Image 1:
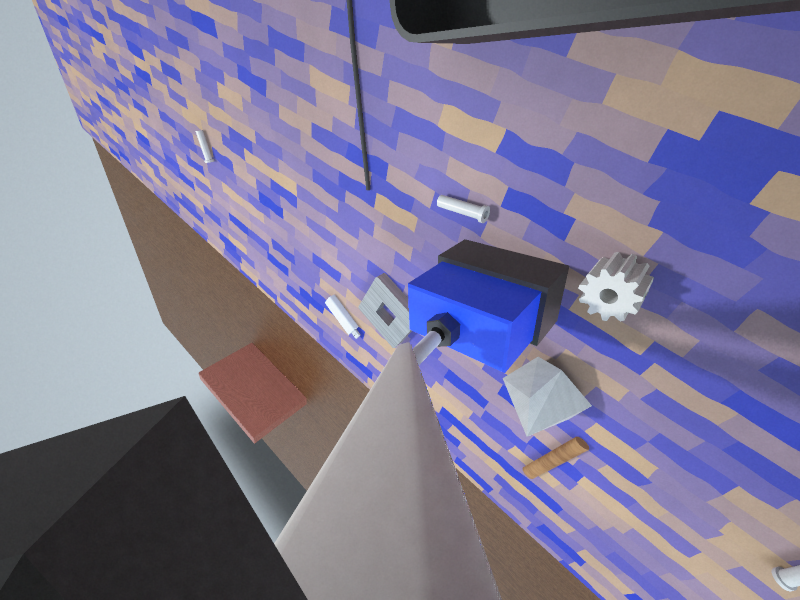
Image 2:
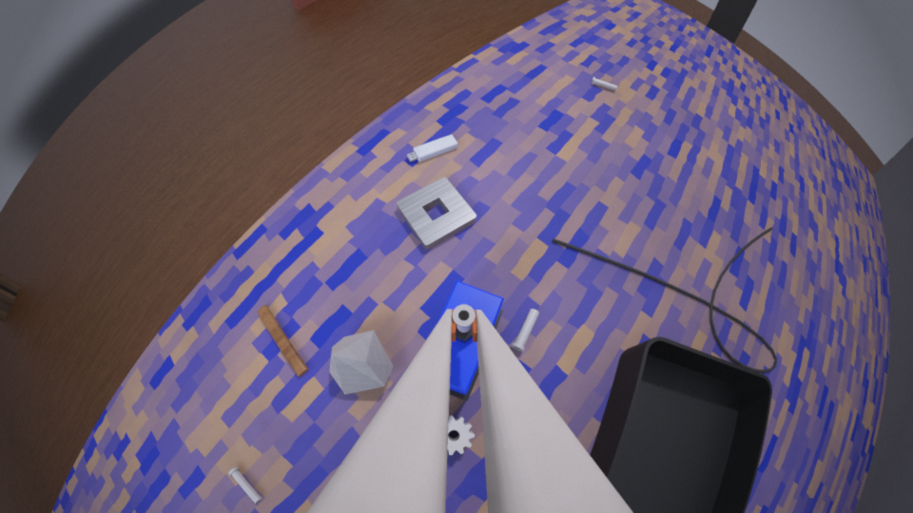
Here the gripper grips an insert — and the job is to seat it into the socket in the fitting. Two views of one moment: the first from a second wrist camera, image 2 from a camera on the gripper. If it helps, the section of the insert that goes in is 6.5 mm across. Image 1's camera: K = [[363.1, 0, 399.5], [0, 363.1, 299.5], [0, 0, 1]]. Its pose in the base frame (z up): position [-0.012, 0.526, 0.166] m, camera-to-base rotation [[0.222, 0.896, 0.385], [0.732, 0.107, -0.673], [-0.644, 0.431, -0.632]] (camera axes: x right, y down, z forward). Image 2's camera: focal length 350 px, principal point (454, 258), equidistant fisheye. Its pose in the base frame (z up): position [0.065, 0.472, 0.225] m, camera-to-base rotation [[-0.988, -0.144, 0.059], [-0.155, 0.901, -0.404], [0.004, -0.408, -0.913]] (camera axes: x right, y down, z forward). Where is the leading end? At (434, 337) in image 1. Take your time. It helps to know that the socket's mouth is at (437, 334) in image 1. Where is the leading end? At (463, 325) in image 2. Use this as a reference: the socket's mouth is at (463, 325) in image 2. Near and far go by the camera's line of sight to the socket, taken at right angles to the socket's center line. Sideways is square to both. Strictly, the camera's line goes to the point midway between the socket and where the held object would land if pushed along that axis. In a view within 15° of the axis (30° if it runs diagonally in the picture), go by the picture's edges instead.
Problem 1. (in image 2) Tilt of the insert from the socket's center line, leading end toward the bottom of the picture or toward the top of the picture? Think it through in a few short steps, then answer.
Leading end at (463, 325)
20 mm back along its center line: (463, 318)
If it were straight, that would be at (465, 314)
The difference has a component of 4.0 px toward the bottom of the picture
At about 2.35 px/mm, that's 4.0 / 2.35 = 1.7 mm
Its tail end leans asin(1.7 / 20) = 5° that way, so its leading end points toward the top of the picture
Answer: Up
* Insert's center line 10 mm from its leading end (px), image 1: (422, 350)
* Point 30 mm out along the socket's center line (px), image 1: (392, 372)
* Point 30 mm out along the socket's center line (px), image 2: (465, 308)
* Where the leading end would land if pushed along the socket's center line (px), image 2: (463, 327)
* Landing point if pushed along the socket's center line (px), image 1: (438, 333)

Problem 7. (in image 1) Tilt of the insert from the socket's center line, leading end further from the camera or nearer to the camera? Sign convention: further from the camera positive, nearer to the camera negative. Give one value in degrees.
3

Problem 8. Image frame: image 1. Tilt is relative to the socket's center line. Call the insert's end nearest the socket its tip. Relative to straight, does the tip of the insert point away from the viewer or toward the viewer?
away
